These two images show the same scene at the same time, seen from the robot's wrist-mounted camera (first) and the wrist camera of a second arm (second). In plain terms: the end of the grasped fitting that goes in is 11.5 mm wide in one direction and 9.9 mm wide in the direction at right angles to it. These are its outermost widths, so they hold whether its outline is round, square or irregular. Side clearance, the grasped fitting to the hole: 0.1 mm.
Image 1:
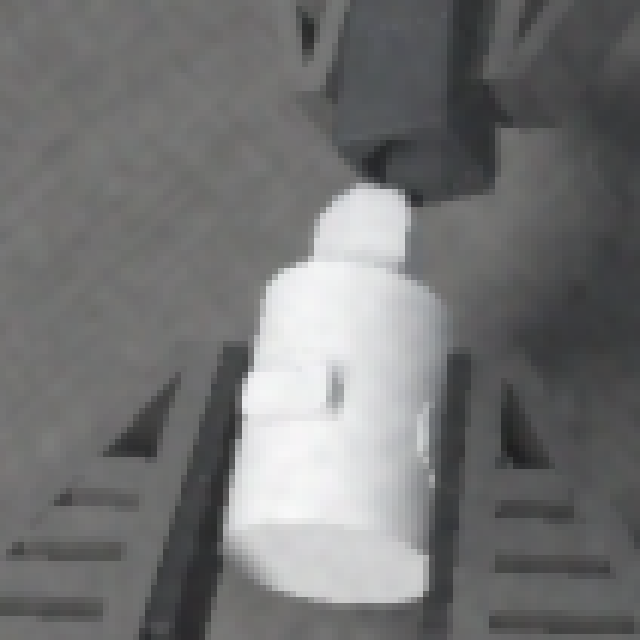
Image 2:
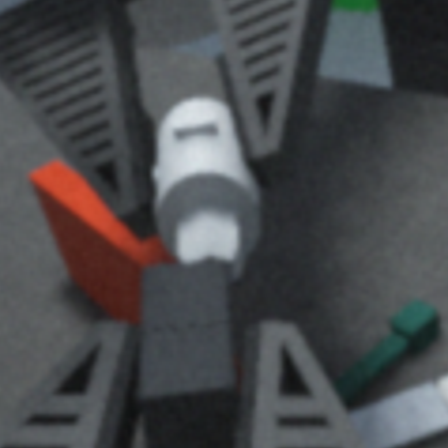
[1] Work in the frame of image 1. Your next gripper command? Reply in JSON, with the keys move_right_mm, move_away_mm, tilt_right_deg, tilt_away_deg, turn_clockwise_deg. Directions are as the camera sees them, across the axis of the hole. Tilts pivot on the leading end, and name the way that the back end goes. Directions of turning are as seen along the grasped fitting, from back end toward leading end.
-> {"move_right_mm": 3.7, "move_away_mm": -1.8, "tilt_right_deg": 0, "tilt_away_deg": 0, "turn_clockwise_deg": -6}

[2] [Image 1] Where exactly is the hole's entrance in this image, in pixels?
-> [414, 169]

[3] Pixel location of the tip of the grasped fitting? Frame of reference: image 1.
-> [375, 205]

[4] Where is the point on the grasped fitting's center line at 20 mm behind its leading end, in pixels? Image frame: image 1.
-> [353, 388]

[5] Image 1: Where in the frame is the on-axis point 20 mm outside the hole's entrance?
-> [397, 346]

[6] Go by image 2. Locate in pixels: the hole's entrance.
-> [187, 293]

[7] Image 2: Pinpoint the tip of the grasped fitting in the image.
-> [212, 273]

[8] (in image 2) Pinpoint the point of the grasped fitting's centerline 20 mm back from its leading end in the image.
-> [207, 197]

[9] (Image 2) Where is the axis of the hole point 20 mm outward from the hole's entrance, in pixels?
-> [185, 213]

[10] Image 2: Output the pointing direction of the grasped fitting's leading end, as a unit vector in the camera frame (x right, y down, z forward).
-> [0.14, 0.52, -0.84]

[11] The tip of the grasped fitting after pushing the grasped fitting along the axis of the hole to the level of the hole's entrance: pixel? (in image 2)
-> [213, 289]

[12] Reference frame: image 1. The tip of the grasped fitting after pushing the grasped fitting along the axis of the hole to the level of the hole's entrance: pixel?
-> [379, 175]
